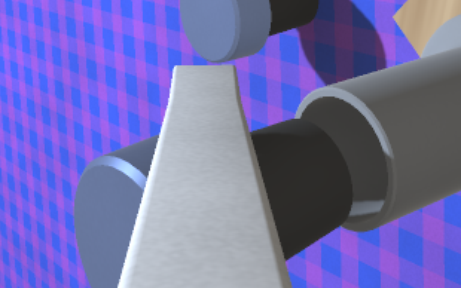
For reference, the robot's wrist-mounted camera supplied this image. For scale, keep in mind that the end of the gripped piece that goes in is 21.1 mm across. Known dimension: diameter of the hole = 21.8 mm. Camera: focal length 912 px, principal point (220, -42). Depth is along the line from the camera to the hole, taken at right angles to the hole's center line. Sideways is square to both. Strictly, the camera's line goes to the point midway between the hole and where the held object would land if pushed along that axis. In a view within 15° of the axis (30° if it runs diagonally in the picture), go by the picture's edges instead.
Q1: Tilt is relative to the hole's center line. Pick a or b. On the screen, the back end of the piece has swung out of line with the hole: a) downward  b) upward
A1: a
